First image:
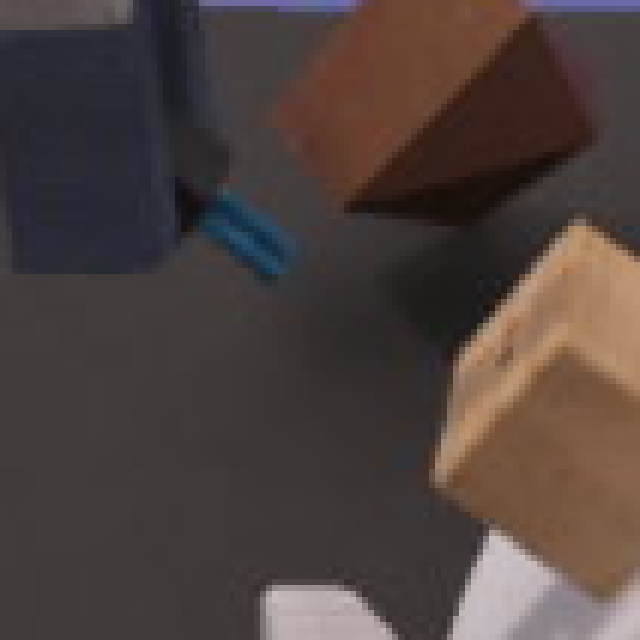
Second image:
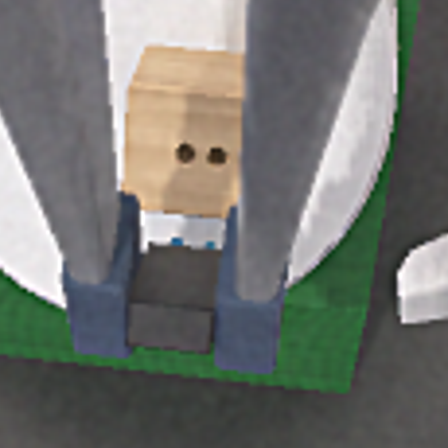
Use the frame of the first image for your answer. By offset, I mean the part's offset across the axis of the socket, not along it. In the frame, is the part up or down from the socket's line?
It's down from the line in the frame.
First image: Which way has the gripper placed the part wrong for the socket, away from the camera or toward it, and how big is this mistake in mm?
Away from the camera, 0.8 mm.
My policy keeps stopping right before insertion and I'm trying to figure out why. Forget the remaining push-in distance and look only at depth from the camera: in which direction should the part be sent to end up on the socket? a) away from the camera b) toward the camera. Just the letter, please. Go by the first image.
b
